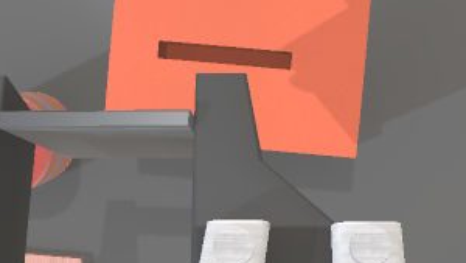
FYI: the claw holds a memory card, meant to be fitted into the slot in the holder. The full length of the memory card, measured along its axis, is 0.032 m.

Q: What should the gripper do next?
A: Swing the memory card's back end 12.3° down in the image, pivoting on its leading end. Turn it 5.2° clockwise, as seen from its back end. Shift the memory card 12.8 mm right and 16.2 mm up in the image. Then slide it straight in.
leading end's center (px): (138, 151)
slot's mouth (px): (224, 55)
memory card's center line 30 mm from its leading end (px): (95, 121)
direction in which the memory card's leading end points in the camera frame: [0.02, 0.15, 0.99]
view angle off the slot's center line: 3.4°
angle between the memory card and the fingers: 78.3°
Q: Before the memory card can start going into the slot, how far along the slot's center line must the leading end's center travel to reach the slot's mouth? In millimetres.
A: Hard to tell when looking along the axis: probably 17 to 32 mm. A side view would help.
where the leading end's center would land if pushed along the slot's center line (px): (157, 140)
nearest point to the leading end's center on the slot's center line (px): (217, 50)
